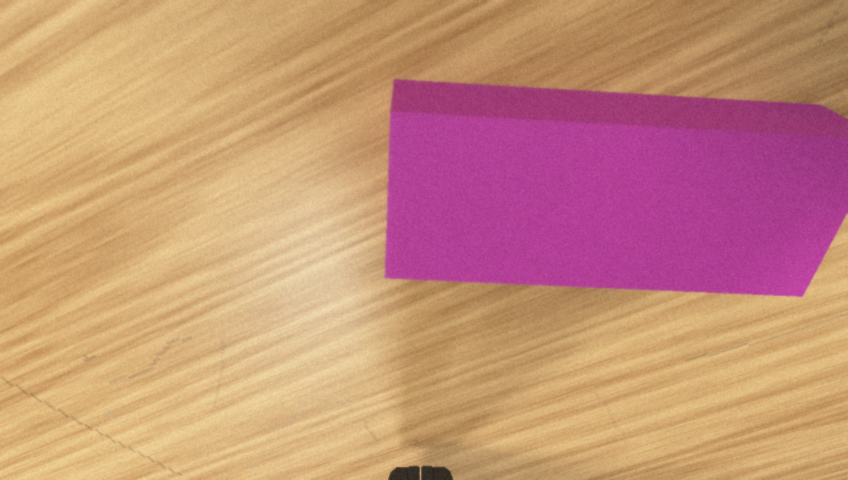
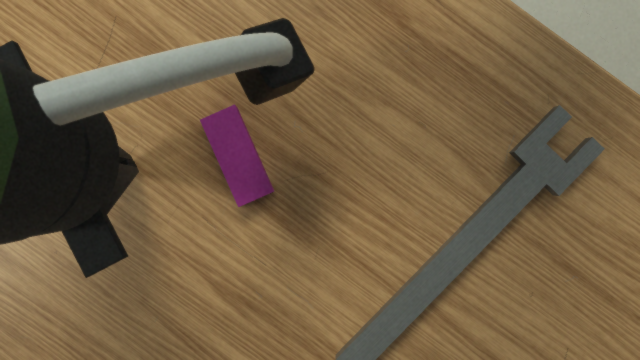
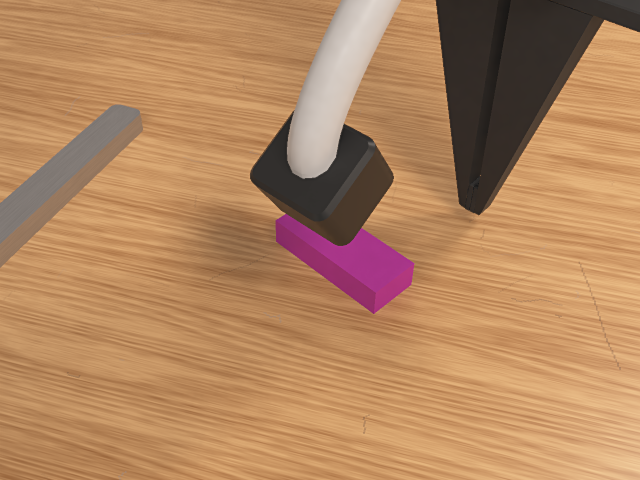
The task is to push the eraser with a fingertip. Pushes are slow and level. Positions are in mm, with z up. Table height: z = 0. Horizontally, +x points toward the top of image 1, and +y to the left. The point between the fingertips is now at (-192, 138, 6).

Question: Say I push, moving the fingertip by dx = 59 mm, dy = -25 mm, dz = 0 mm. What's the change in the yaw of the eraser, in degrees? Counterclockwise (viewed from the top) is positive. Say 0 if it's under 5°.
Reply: 0

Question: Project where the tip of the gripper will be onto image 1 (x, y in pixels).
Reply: (611, 195)
